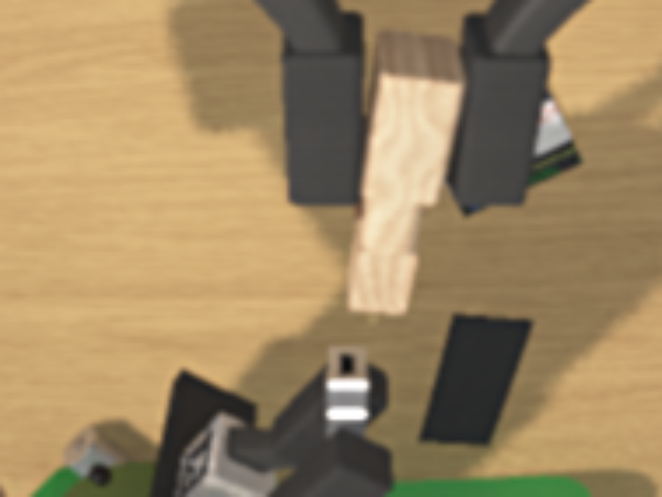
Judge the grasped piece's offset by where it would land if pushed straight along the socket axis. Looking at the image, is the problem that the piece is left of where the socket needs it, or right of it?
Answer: It's right of it.
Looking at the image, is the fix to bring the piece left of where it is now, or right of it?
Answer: The fix is to bring it left.
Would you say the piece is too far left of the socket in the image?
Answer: No
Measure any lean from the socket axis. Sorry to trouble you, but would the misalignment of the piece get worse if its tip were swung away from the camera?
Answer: Yes
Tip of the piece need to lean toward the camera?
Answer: Yes
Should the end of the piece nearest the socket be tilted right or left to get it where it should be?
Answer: right
